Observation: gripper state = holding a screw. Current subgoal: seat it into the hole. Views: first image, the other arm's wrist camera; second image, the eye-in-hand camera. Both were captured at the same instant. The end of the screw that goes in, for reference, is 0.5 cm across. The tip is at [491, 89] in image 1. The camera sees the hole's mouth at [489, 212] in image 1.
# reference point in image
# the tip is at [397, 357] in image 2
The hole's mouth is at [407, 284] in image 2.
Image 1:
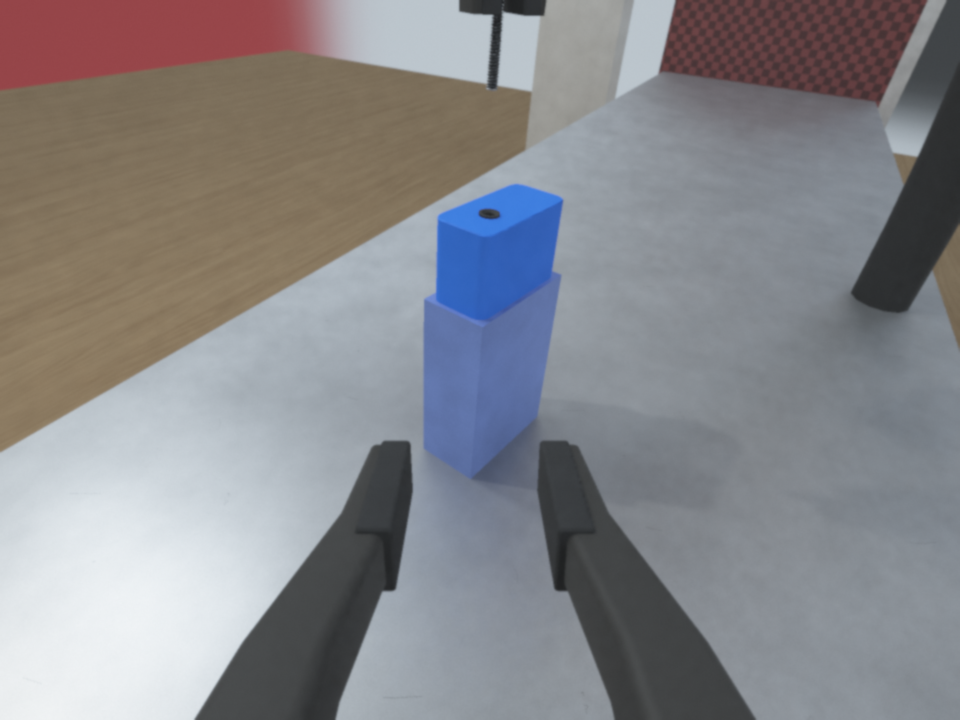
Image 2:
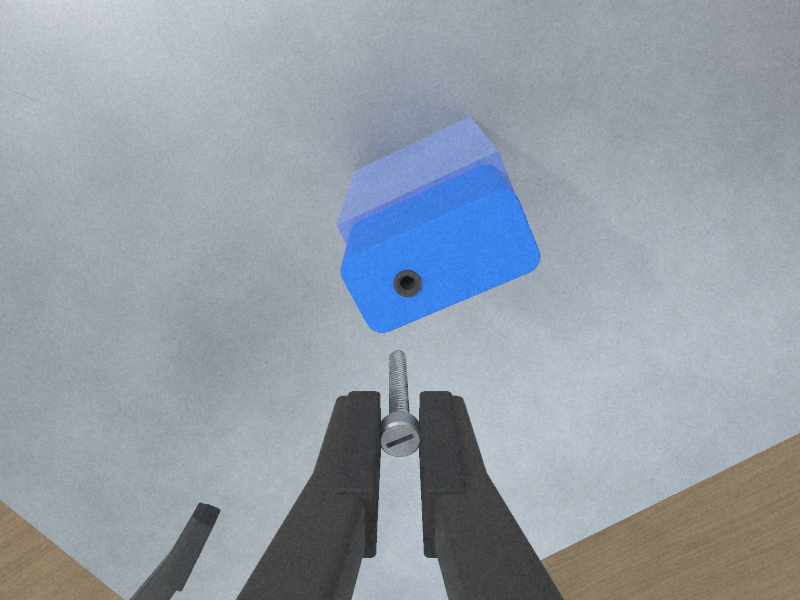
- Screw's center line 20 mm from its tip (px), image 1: [496, 32]
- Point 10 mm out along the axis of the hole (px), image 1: [491, 191]
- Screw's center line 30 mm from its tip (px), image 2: [399, 418]
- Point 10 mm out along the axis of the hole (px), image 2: [407, 295]
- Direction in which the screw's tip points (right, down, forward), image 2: [-0.02, -0.39, 0.92]
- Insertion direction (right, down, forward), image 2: [0.00, -0.40, 0.91]
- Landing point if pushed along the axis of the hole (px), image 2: [397, 284]
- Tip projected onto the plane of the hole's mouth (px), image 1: [483, 213]
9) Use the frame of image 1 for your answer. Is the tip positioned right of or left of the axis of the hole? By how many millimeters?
Left, 2.9 mm
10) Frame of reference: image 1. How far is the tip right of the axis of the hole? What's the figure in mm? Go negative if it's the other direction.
-2.9
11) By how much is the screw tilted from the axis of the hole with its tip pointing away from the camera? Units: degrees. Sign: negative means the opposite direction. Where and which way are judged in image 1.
-1
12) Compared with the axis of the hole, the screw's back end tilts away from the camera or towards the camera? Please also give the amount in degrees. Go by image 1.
Away, 1°
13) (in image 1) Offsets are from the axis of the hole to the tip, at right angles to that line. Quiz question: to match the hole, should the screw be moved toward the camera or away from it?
Away from it
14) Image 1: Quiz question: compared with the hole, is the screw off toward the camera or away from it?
Toward it
